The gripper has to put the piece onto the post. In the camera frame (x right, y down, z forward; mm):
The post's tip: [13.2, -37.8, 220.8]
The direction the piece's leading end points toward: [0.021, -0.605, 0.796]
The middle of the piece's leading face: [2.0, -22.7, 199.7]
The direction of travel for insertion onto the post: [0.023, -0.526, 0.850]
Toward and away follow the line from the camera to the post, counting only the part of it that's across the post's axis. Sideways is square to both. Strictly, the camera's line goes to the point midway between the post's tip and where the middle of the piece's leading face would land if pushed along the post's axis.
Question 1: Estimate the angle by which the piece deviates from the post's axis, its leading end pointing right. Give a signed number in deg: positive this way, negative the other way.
+0.1
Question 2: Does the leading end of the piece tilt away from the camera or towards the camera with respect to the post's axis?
towards
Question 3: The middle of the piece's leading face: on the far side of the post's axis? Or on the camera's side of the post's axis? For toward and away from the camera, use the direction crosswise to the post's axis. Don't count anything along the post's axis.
far side
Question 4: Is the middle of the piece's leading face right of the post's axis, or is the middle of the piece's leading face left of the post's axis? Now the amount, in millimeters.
left, 10.7 mm
